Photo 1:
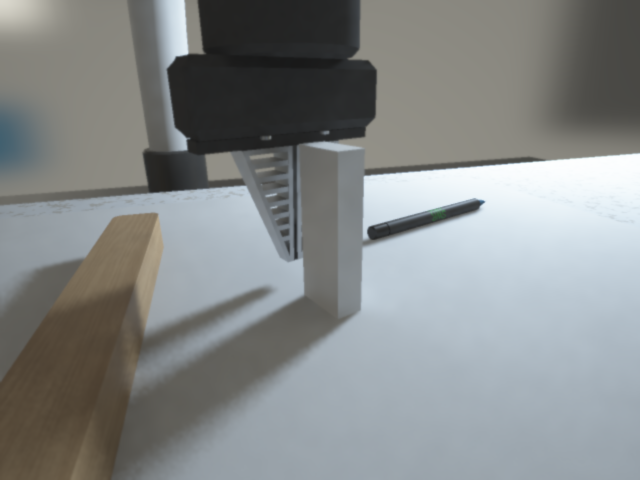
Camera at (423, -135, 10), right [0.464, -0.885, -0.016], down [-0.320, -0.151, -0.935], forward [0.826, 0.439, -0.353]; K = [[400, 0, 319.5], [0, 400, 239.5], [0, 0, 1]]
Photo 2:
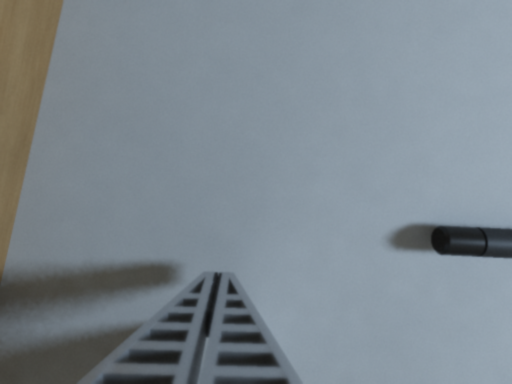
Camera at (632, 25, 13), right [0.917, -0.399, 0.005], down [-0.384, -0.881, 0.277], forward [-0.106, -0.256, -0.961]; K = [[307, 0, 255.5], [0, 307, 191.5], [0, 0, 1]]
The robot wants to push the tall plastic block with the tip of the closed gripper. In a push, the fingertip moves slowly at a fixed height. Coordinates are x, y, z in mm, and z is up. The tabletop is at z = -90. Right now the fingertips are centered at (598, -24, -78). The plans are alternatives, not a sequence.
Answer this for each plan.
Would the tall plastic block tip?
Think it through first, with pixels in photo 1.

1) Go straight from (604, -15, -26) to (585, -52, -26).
Center of mass: (331, 229)
Path: (279, 161) to (323, 173)
The push is 64 mm up, and the edge of the base is 15 mm past the center of mass.
Tipping takes table friction over about 0.2, and most tables have more.
Answer: Yes

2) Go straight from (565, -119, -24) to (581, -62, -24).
Center of mass: (331, 229)
Path: (471, 194) to (340, 173)
The push is 66 mm up, and the edge of the base is 15 mm past the center of mass.
Tipping takes table friction over about 0.2, and most tables have more.
Answer: Yes
